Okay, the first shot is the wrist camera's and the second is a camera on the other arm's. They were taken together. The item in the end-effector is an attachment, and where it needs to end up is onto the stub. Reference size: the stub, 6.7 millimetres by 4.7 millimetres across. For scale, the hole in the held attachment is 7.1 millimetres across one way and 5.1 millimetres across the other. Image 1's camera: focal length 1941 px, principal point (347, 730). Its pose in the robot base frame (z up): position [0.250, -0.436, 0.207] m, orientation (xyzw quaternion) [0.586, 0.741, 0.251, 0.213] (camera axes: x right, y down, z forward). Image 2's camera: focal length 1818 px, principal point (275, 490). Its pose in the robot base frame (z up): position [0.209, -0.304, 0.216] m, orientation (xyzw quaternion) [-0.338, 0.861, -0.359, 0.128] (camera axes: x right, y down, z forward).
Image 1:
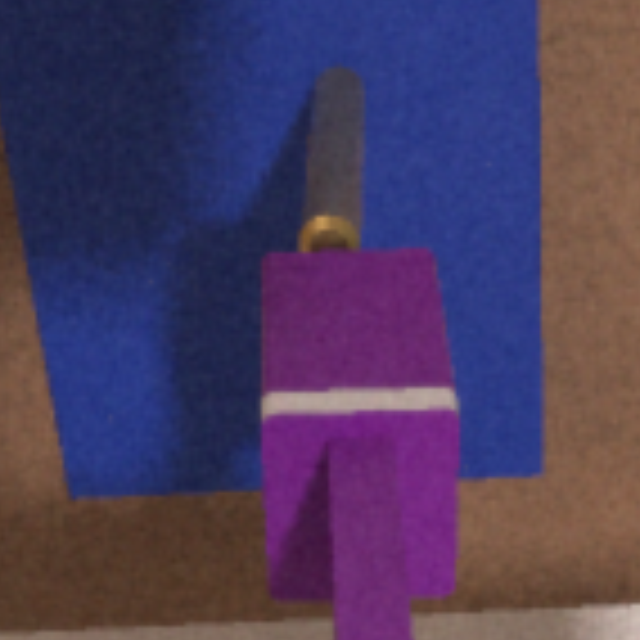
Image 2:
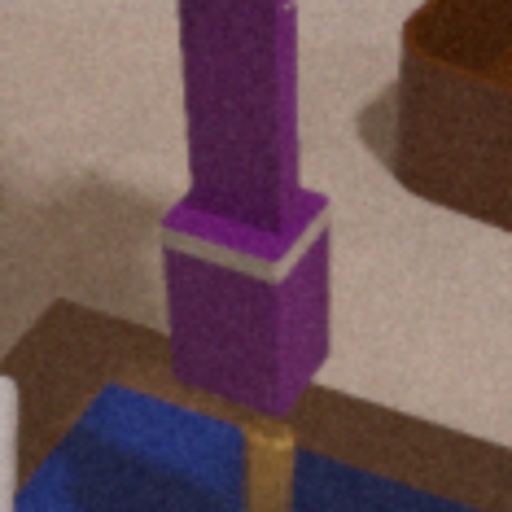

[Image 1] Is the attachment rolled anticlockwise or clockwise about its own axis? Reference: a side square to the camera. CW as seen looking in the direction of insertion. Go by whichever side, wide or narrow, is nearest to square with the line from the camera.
Clockwise
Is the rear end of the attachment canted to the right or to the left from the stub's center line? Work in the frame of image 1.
Right
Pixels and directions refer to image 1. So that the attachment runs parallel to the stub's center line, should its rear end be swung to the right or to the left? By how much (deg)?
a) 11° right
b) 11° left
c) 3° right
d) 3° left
d
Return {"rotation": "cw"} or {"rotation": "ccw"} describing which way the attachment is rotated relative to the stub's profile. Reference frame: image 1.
{"rotation": "cw"}
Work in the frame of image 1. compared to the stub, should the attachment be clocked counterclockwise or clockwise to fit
counterclockwise
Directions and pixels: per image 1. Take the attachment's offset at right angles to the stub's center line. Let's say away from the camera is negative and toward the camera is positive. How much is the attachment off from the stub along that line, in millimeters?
-1 mm
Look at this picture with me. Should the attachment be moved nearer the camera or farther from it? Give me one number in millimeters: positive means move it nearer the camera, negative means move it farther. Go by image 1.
+1 mm
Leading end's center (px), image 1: (349, 339)
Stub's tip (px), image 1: (329, 259)
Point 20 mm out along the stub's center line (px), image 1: (321, 381)
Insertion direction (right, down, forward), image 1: [0.02, -0.62, 0.78]
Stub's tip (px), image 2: (269, 428)
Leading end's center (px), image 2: (252, 366)
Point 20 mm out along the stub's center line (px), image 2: (272, 300)
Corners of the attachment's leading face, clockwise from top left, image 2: (224, 314), (333, 353), (282, 421), (170, 379)
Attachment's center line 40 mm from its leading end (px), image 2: (239, 77)
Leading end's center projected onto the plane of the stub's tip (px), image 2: (251, 433)
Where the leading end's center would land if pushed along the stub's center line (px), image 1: (352, 276)
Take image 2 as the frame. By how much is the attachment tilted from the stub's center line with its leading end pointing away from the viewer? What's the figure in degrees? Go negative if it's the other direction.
2
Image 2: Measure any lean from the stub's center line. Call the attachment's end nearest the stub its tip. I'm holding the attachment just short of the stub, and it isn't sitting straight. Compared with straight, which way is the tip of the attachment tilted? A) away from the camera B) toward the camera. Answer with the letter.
A
